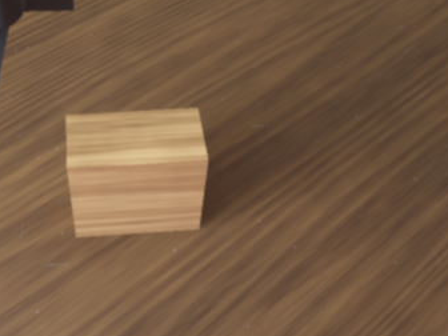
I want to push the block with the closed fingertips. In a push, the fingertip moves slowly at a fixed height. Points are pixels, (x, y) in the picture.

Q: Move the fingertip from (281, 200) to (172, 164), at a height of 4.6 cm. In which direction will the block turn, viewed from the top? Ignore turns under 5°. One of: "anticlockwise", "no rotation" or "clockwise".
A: no rotation

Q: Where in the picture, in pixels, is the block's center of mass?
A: (135, 174)

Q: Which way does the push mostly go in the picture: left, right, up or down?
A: left
